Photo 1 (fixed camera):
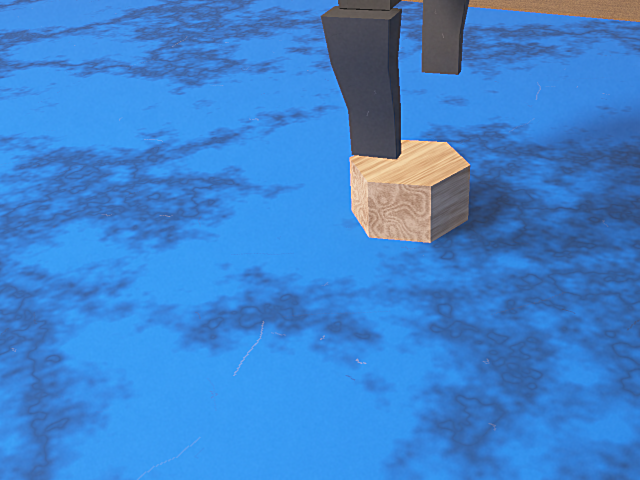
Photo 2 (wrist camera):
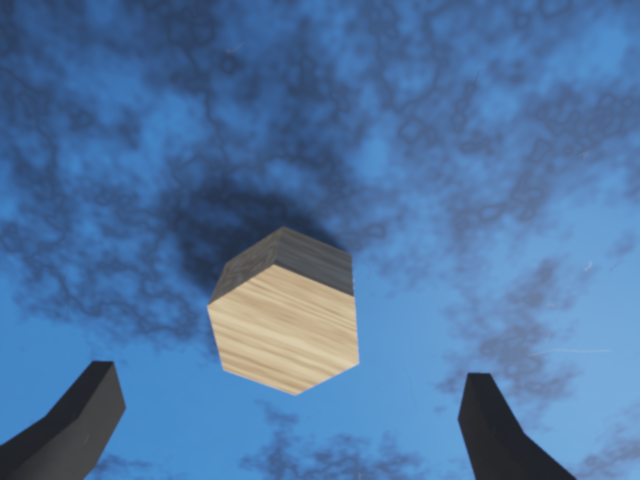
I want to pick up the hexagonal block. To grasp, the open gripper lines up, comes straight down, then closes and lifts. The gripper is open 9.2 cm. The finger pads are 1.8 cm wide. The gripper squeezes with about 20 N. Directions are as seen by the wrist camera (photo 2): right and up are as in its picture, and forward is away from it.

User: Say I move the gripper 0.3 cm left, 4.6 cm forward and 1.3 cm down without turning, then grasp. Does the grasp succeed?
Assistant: No.

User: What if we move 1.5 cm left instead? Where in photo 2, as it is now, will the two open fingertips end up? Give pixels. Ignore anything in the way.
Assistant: (65, 385) and (406, 397)

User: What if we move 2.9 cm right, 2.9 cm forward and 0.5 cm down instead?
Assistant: (245, 371) and (520, 379)
